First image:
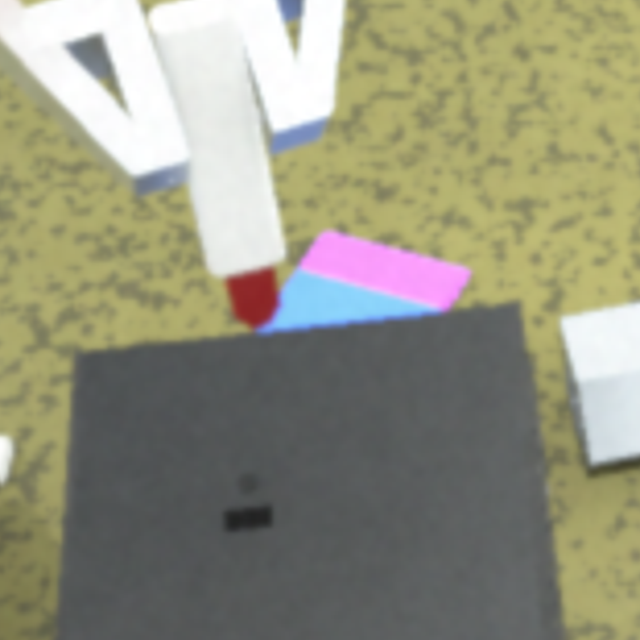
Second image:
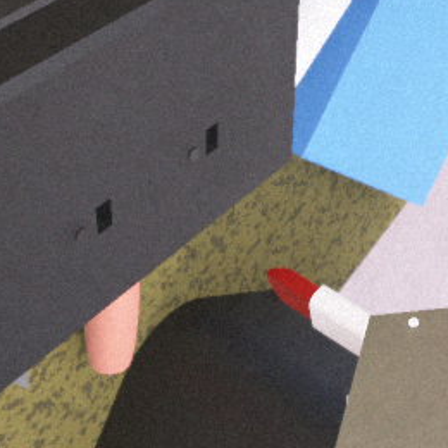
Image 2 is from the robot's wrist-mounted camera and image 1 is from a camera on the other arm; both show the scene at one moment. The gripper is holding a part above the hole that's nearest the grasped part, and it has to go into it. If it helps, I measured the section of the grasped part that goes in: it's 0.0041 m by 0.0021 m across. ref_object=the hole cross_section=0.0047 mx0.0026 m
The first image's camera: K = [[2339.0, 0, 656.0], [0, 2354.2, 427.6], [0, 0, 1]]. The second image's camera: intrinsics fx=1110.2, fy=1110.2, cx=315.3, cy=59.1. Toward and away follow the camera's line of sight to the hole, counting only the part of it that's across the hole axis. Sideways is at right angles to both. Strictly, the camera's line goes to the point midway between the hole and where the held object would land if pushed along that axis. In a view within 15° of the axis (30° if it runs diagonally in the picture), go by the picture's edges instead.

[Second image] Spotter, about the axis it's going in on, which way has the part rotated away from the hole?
Counterclockwise
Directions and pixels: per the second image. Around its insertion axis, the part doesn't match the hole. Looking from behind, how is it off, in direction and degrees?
Counter-clockwise by 12°
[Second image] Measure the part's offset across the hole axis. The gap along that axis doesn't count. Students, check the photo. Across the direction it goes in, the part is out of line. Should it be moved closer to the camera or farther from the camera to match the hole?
Farther
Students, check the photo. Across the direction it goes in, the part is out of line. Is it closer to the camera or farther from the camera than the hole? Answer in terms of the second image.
Closer
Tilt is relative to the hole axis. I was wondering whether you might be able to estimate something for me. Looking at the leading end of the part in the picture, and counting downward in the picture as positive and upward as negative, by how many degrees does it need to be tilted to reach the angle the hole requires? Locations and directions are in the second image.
+2°
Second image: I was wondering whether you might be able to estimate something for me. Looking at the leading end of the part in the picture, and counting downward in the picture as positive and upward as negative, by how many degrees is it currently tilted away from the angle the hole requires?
-2°
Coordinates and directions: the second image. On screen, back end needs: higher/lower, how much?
Higher, 2°
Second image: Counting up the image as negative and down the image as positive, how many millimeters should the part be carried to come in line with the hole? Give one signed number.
+4 mm
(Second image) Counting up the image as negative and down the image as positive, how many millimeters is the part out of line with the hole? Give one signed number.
-4 mm
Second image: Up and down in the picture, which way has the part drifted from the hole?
Up
